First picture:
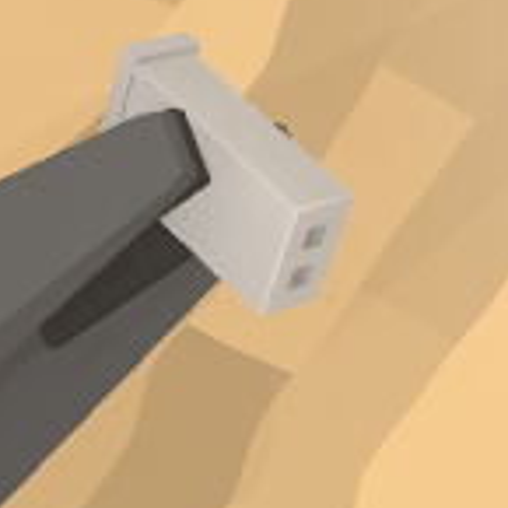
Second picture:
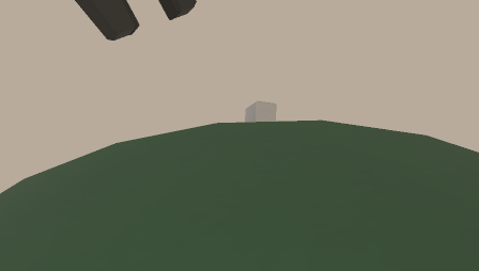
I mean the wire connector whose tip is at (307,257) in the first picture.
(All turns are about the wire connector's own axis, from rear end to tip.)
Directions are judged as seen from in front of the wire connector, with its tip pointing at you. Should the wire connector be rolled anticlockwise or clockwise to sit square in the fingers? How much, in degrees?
clockwise, 17°
